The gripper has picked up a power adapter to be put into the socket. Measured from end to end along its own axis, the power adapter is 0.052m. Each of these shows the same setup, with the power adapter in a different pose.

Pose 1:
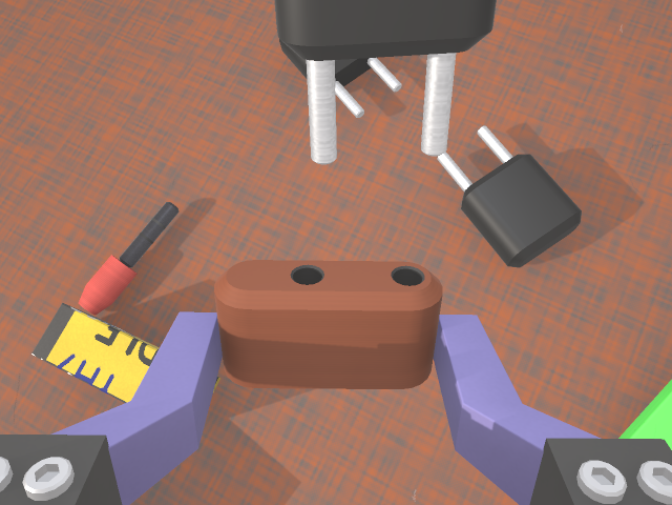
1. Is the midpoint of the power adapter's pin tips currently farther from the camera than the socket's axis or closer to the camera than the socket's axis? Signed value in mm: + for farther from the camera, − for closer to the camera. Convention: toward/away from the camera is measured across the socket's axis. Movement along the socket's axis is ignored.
3.2
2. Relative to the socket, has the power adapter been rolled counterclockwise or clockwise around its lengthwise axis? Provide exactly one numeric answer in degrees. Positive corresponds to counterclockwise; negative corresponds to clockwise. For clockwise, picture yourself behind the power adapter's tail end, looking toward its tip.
7
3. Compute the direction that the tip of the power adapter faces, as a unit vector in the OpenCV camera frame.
[0.02, 0.81, 0.58]
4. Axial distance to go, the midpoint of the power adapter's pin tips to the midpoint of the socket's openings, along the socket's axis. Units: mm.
23.1 mm

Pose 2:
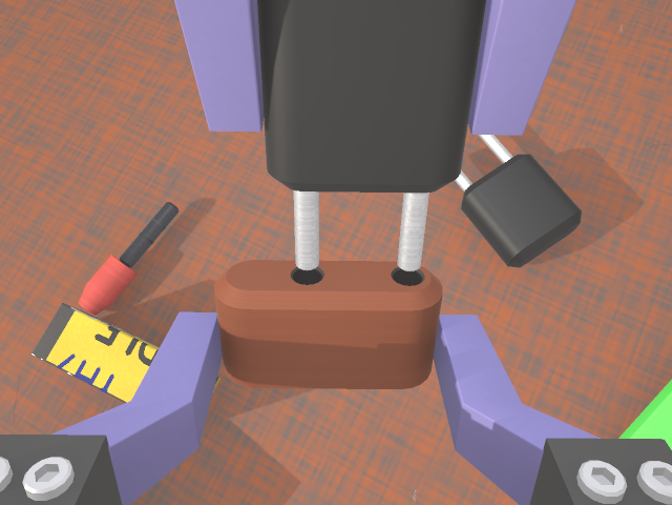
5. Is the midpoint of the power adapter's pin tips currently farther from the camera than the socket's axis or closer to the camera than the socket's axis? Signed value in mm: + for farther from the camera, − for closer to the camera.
0.0
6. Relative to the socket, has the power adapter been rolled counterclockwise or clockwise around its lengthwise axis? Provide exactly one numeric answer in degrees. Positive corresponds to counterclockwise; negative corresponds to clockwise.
0
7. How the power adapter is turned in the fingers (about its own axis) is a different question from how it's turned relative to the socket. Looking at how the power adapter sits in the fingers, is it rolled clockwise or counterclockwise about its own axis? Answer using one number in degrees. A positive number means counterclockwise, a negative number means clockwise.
0
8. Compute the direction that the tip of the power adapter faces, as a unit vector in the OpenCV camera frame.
[-0.02, 0.83, 0.56]
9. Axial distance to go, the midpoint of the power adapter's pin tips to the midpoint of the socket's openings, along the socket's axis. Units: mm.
2.1 mm

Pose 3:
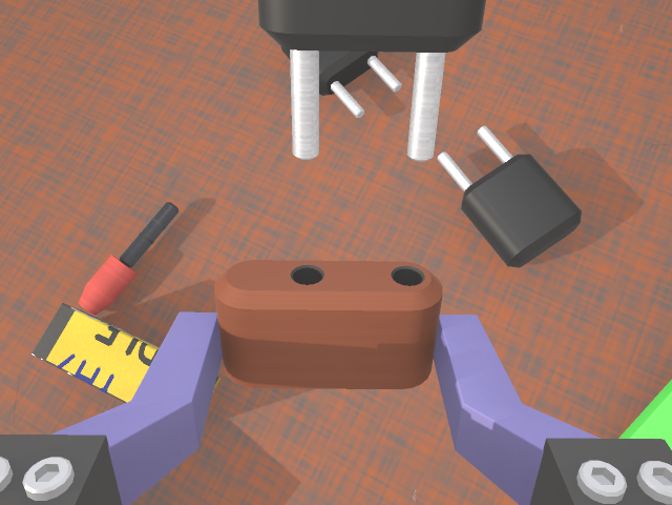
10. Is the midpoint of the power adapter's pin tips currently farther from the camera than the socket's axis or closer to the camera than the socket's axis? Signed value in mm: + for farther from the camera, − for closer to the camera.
0.3
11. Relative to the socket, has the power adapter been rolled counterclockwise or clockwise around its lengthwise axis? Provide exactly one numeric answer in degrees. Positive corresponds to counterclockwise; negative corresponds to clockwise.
0
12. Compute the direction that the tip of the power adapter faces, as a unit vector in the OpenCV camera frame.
[-0.02, 0.83, 0.56]
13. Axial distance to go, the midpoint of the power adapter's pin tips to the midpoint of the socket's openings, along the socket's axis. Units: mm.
24.1 mm

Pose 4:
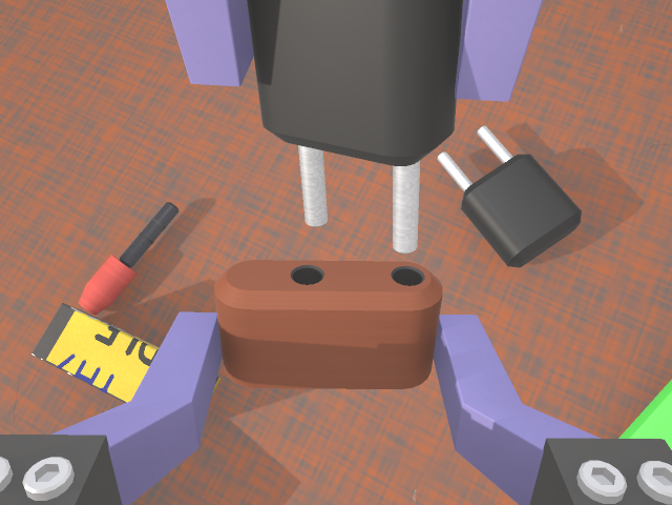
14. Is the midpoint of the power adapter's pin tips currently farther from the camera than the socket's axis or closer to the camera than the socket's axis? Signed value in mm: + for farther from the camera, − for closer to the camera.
2.3
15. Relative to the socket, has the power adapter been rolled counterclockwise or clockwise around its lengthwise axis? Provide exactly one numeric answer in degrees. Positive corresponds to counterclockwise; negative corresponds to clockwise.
-33
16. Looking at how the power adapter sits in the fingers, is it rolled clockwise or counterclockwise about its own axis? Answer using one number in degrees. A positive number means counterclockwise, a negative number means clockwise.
-26
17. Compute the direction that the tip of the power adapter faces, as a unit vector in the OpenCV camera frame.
[0.05, 0.83, 0.55]
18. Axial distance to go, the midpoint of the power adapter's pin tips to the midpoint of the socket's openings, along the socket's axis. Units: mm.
7.5 mm

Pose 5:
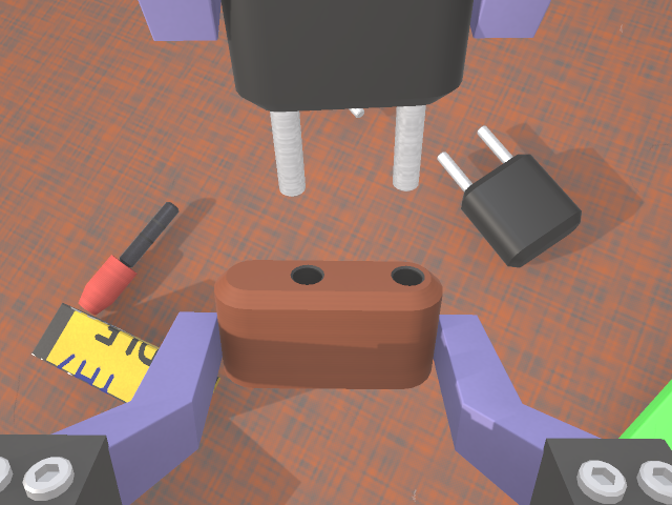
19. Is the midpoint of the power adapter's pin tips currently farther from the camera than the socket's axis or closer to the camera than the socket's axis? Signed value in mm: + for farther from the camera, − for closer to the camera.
-1.7
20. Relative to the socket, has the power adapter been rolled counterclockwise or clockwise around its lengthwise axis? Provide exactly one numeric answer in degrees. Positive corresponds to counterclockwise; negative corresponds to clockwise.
2
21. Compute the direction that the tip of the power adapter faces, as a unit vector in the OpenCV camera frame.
[0.03, 0.70, 0.71]
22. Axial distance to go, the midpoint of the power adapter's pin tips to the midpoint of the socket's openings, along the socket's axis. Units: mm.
19.3 mm

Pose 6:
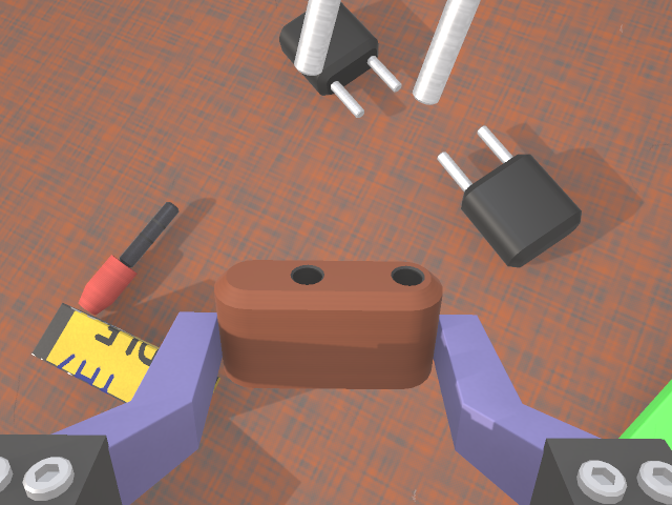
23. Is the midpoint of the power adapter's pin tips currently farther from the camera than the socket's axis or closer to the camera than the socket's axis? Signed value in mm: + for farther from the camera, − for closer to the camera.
0.5
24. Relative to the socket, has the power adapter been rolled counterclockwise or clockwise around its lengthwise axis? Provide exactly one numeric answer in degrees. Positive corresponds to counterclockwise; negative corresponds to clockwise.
2
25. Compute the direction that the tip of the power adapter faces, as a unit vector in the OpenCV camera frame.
[-0.26, 0.73, 0.63]
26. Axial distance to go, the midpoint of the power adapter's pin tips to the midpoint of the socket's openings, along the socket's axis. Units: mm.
36.0 mm
